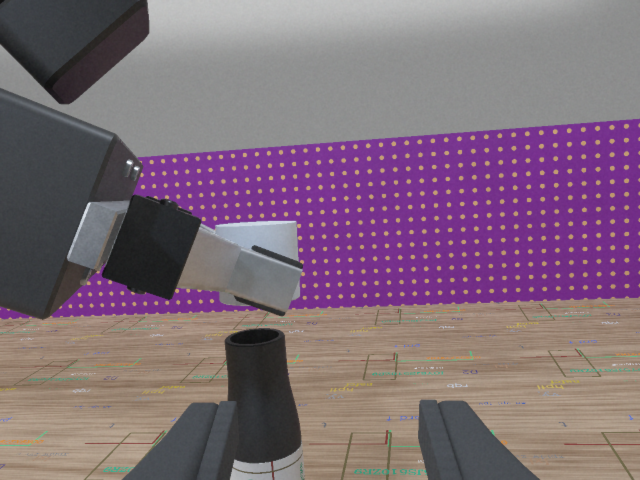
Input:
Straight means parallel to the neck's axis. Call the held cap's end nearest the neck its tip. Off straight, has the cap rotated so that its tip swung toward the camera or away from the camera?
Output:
Toward the camera
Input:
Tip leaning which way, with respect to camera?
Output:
Toward the camera.
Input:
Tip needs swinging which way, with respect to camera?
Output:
Away from the camera.
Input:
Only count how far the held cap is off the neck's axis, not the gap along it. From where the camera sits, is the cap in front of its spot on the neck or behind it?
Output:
in front
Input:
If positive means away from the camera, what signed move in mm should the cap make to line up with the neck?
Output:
+7 mm
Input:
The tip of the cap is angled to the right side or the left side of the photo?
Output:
It is angled to the left side.
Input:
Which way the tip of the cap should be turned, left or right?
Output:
It should be turned to the right.
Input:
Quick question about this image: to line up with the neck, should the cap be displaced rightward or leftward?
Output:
It should be displaced leftward.
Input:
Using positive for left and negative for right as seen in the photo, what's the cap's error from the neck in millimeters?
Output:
-3 mm
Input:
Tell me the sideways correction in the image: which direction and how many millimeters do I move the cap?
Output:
Left, 3 mm
